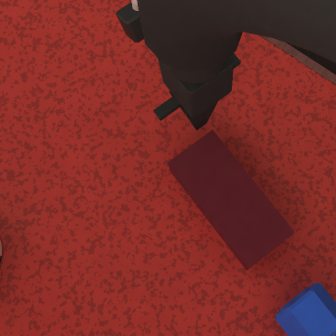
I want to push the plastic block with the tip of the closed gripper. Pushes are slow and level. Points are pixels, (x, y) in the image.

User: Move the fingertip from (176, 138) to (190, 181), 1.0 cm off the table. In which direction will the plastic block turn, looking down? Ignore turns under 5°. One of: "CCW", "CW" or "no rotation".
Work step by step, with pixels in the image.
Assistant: In the image, it goes mostly down.
The center of mass is at (229, 200).
The push's line passes left of the center of mass.
Pushing down, left of the center of mass, turns it counterclockwise.
Answer: CCW
